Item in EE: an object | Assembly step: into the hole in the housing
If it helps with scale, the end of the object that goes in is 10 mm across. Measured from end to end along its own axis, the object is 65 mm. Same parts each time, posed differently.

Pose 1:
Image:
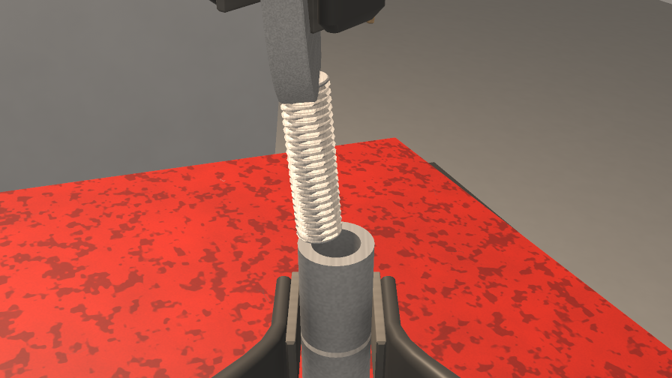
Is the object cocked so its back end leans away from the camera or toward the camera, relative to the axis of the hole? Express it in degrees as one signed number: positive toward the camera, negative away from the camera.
-1
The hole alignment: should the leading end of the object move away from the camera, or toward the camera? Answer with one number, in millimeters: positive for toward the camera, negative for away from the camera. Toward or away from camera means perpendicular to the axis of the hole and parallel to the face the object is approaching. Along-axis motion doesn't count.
-4.3
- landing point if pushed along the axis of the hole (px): (320, 254)
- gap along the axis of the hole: 5.9 mm

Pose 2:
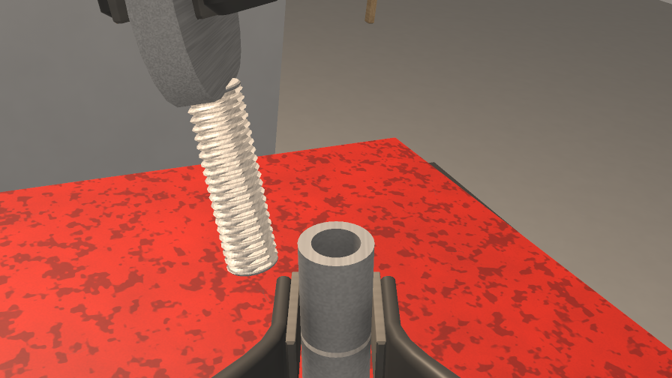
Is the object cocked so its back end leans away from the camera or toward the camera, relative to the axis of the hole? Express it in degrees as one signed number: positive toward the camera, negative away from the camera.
-9
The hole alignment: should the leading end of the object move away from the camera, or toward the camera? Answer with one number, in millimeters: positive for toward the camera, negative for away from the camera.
-19.9
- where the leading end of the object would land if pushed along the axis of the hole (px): (256, 305)
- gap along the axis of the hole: 10.1 mm

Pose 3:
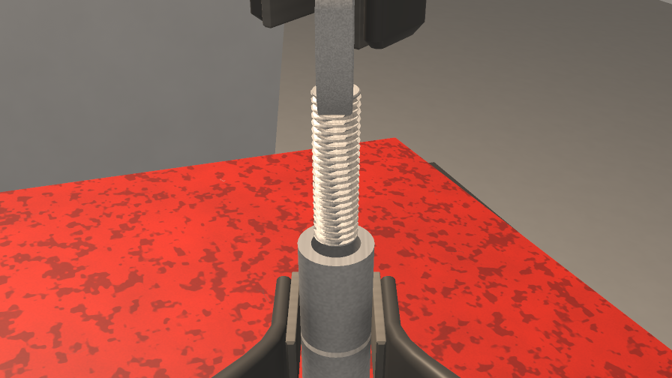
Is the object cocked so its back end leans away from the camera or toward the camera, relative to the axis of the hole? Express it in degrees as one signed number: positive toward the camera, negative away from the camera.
0
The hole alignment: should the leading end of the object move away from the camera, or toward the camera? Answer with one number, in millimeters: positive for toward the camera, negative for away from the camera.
0.0
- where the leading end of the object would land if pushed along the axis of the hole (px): (336, 242)
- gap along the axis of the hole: 2.0 mm

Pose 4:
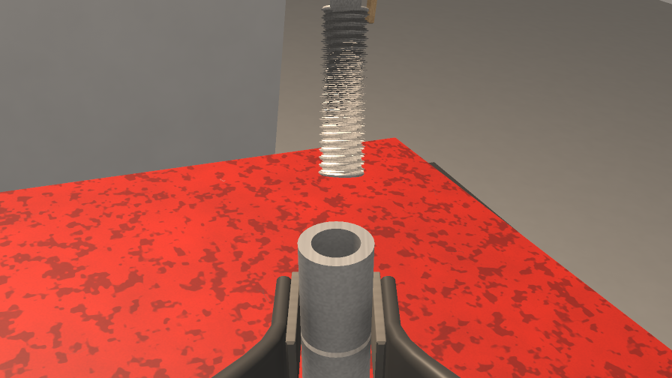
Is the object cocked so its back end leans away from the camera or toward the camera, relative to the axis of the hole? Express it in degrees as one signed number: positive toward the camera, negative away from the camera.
-22
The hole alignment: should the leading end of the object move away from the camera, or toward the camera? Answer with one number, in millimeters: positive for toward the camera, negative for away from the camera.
1.5
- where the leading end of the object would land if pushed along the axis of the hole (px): (341, 238)
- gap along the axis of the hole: 16.6 mm

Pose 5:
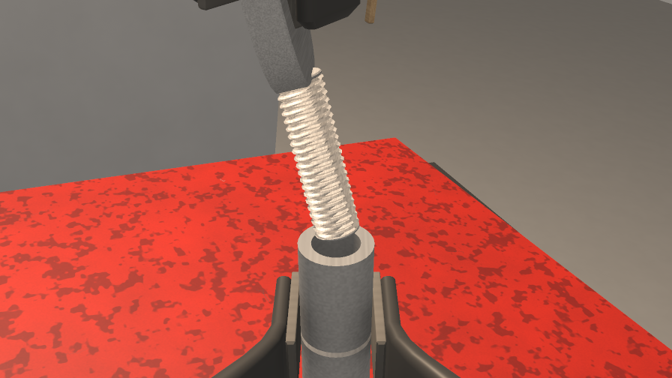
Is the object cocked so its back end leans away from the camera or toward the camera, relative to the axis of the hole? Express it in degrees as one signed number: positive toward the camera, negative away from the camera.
-8
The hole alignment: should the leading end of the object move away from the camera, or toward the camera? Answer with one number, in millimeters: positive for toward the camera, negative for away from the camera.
-4.2
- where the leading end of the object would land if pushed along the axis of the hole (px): (337, 253)
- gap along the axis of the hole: 6.0 mm

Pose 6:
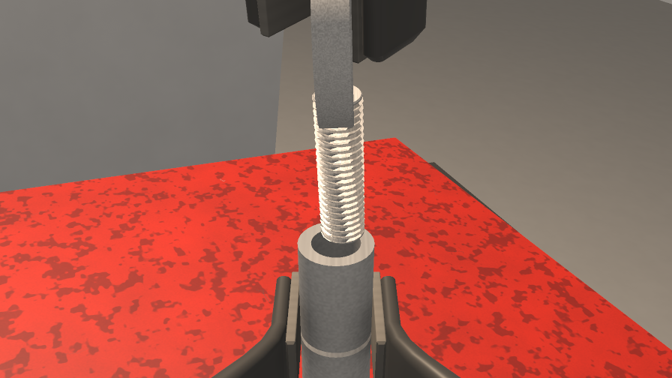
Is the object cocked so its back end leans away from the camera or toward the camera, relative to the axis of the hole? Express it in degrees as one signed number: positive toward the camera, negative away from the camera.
6
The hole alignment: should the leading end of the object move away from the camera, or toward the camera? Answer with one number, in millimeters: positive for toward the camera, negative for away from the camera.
1.8
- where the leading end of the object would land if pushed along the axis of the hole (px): (342, 238)
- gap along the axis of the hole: 2.0 mm

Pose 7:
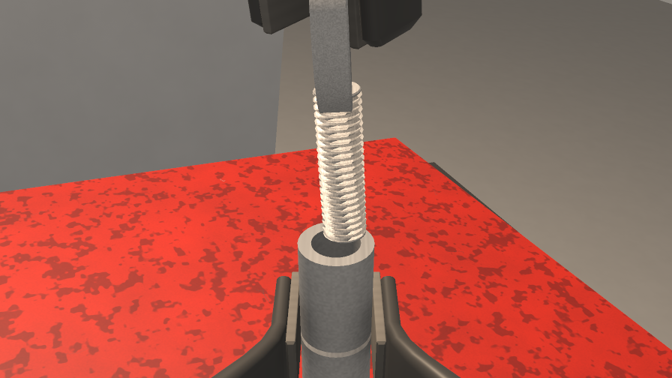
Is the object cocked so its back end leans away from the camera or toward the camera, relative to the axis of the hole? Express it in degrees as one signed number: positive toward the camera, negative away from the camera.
-1
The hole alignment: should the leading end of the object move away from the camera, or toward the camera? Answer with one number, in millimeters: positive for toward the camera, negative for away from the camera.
2.5
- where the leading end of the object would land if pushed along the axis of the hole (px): (344, 236)
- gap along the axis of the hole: 1.1 mm

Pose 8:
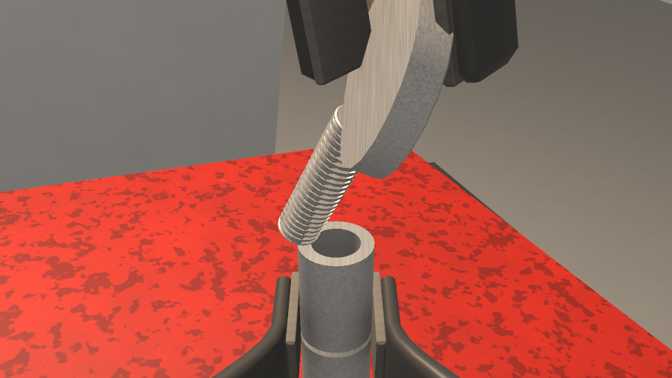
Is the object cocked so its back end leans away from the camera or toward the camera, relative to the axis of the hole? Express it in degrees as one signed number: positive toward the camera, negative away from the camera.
17
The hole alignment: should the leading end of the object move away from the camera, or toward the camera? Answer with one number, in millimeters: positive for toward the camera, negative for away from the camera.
2.6
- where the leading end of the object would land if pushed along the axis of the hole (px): (298, 236)
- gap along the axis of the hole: 2.2 mm
